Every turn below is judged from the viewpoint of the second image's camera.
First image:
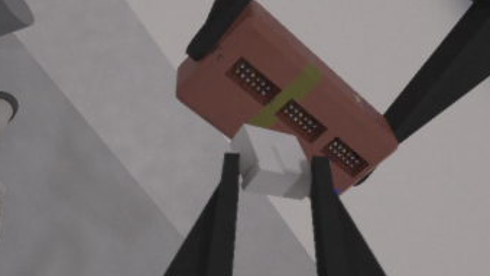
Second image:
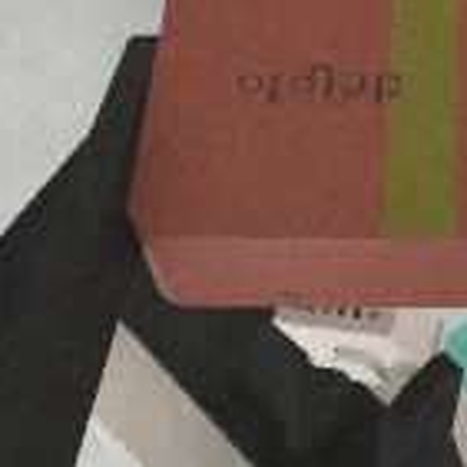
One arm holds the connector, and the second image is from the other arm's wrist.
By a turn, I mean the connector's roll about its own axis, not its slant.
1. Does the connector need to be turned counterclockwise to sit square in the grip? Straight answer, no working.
no
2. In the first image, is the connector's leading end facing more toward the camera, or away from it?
away
